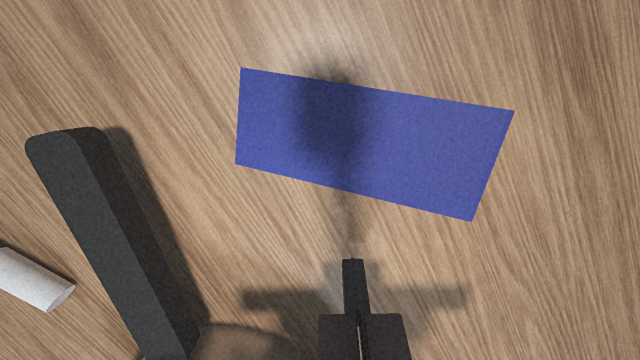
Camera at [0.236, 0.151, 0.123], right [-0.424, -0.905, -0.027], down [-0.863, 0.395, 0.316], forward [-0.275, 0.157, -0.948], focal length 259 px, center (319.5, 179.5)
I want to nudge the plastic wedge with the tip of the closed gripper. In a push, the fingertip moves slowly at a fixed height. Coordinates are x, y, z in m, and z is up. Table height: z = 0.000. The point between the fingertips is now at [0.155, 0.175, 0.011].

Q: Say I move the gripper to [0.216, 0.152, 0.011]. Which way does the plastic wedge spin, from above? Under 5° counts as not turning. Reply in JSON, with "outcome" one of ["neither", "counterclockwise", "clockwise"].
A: {"outcome": "clockwise"}

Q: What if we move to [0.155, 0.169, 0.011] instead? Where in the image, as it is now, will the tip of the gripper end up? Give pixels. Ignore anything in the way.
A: [361, 263]
